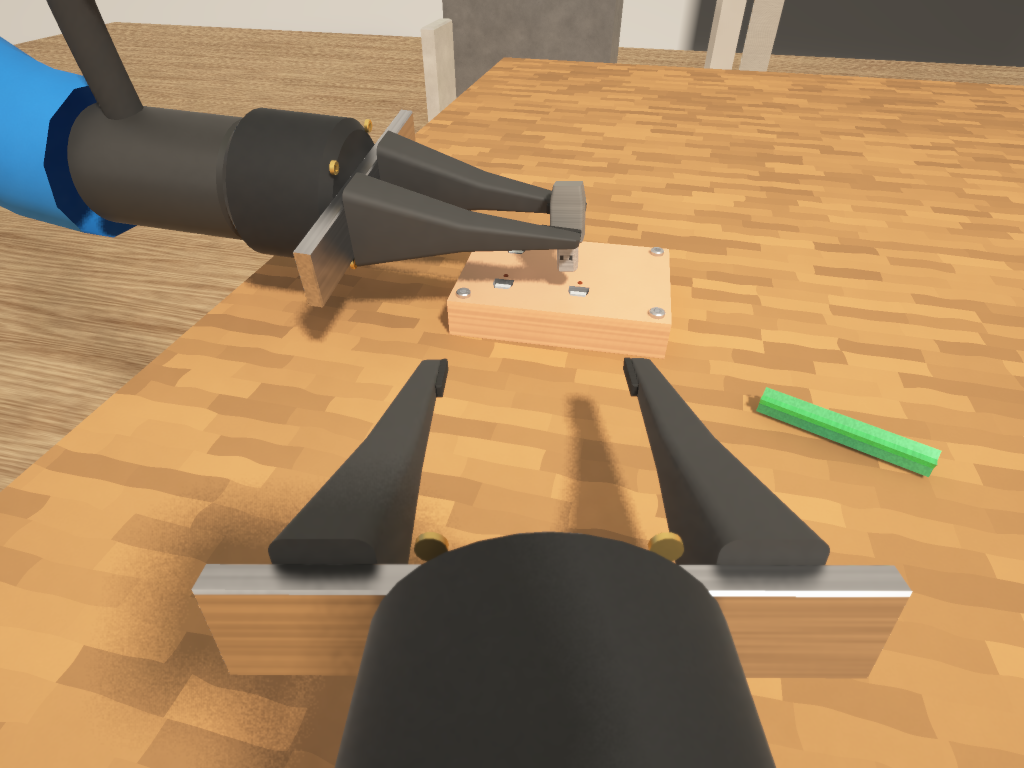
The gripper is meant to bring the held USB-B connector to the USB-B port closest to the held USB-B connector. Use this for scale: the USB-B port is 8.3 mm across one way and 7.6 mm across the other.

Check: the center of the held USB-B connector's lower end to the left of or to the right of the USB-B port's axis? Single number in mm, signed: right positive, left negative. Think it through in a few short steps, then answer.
Leading end at [567, 269], USB-B port at [578, 291]
Gap along the axis ≈ 9.7 mm
Pushed straight in, it lands at [565, 290]
Its miss has a component of 12.8 px left
Scale that way ≈ 2.47 px/mm
Offset = 12.8 / 2.47 = 5.2 mm
Answer: -5.2
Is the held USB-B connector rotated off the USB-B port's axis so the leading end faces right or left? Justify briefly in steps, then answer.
Leading end at [567, 269]
30 mm back along its center line: [568, 191]
If it were straight, that would be at [572, 195]
The difference has a component of 4.8 px left
At about 2.72 px/mm, that's 4.8 / 2.72 = 1.8 mm
Its rear end leans asin(1.8 / 30) = 3° that way, so its leading end points right
Answer: right
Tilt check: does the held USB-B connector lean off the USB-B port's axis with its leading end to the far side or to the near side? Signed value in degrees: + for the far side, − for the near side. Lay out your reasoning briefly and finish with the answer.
If it were straight, the held USB-B connector would be seen about 61° from end-on
It's seen about 72° from end-on
Its rear end leans 72 - 61 = 11° to the far side, so its leading end points to the near side
Answer: -11
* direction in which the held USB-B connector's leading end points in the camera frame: [0.03, 0.88, 0.48]
